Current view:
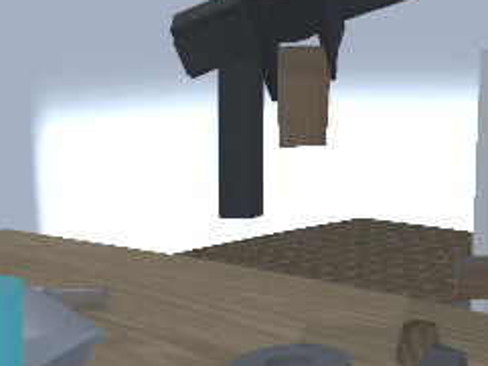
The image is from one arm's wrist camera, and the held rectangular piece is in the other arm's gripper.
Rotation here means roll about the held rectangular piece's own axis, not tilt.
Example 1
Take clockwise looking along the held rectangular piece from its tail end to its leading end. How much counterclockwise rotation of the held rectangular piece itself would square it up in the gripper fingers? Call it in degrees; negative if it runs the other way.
-21
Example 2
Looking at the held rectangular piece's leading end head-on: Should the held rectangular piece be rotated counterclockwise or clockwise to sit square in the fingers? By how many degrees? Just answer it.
21° counterclockwise
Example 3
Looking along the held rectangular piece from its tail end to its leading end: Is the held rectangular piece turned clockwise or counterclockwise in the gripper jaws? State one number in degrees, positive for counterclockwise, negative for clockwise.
+21
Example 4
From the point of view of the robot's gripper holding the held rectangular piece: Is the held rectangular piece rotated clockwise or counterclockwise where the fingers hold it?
Counterclockwise
